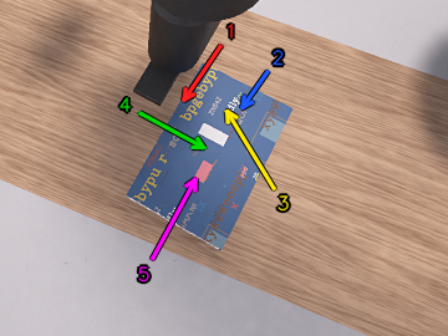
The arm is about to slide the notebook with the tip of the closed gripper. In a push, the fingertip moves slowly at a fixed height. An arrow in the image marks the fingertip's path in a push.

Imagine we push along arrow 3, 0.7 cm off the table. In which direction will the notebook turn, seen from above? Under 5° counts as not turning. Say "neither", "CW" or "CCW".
CCW
